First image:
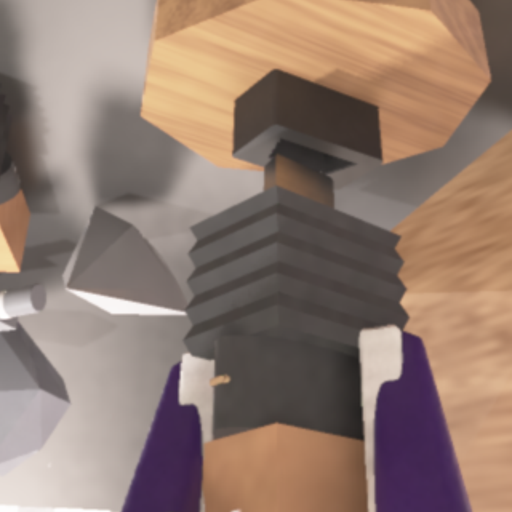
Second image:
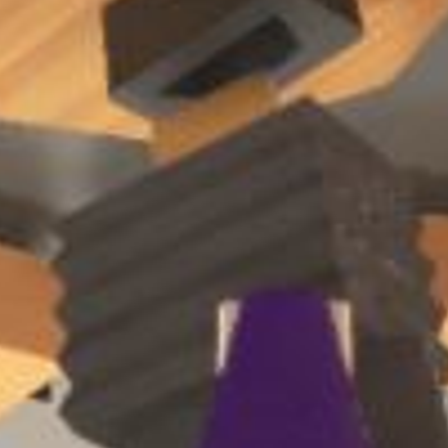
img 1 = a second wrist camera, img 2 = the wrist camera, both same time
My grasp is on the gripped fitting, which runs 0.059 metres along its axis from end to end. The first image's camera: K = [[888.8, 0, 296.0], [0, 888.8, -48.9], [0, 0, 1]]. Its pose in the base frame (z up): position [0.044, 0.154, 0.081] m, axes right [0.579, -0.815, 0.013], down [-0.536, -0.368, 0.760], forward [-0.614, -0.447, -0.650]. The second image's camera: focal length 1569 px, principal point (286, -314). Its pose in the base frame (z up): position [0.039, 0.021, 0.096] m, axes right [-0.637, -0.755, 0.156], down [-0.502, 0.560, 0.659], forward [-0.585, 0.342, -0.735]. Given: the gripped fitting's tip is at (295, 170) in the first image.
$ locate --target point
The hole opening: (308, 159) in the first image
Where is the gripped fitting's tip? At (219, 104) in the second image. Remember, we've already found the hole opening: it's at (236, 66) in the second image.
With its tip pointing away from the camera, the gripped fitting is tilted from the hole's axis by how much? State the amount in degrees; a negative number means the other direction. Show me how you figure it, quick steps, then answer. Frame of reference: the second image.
Tip at (219, 104)
10 mm back along its center line: (236, 215)
If it were straight, that would be at (235, 216)
The difference has a component of 0.3 px towards the camera
At about 6.75 px/mm, that's 0.3 / 6.75 = 0.0 mm
Its rear end leans asin(0.0 / 10) = 0° that way
=> 0
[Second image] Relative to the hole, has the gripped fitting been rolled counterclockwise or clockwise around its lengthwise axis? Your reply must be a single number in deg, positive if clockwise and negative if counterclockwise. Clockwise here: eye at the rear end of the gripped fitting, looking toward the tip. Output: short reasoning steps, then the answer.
Across its tip, its midline runs from (167, 130) to (272, 77)
Matched to the hole, that would run from (173, 134) to (267, 73)
So it's rolled about 9° clockwise
=> +9
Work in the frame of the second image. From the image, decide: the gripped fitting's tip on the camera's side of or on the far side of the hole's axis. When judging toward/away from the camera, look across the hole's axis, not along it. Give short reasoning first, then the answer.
The second image: tip at (219, 104), hole at (236, 66)
The first image: tip at (295, 170), hole at (308, 159)
Let g be the gap along the axis, d the offset away from the second image's camera, and s the offset to the right in the second image
s ≈ -1.8 mm
In the second image it looks 2.7 mm out along the axis: 0.83 g + 0.56 d = 2.7
In the first image it looks -1.8 mm across the axis (right is positive): -0.96 d + 0.29 s = -1.8
Solving: g = 2.4 mm, d = 1.3 mm
=> far side
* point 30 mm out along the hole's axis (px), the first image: (313, 385)
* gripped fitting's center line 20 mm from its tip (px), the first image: (299, 317)
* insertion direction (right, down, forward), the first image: [-0.01, -0.76, 0.65]
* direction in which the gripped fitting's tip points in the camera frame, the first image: [-0.02, -0.76, 0.64]
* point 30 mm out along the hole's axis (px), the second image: (295, 438)
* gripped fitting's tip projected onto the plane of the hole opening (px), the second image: (215, 79)
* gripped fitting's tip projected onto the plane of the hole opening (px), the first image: (295, 154)
